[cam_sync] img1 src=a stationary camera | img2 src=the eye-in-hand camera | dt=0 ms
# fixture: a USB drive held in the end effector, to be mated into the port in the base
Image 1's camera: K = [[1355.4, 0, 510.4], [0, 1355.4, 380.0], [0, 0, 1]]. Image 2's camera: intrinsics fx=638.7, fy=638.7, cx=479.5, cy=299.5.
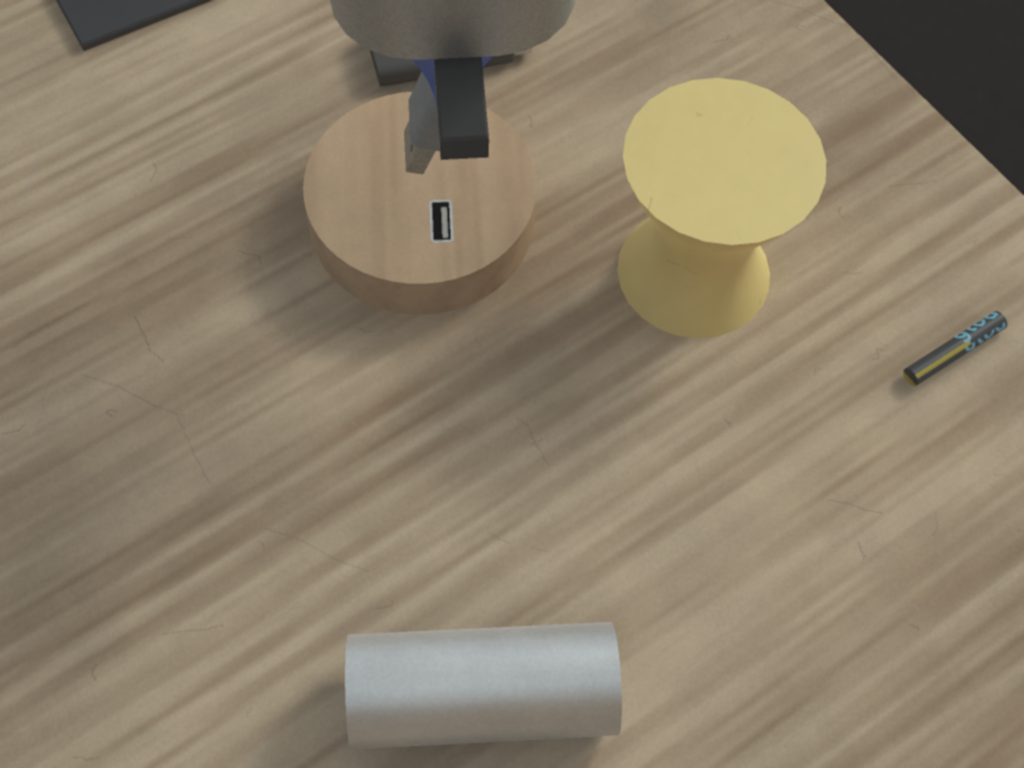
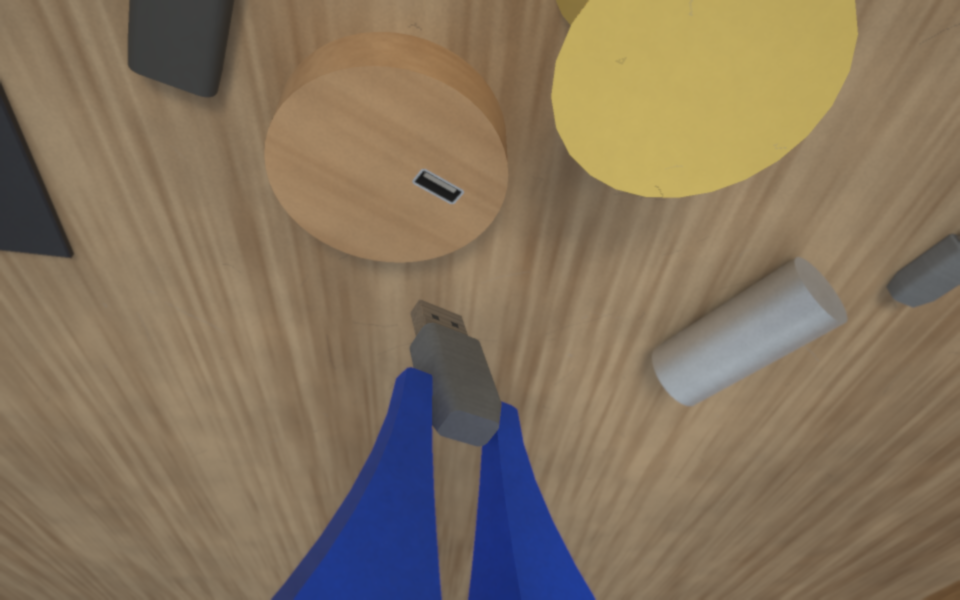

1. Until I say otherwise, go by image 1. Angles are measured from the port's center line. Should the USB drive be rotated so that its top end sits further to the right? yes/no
no
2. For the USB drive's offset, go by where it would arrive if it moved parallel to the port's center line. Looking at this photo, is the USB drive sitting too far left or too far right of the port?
It's sitting too far left.
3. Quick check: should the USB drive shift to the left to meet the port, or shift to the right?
It should shift to the right.
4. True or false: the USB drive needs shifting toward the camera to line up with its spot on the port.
False
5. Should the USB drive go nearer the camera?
No
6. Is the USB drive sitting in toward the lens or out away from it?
in
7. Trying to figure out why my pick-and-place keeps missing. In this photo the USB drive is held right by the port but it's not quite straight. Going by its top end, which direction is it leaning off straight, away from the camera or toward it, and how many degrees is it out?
Toward the camera, 2°
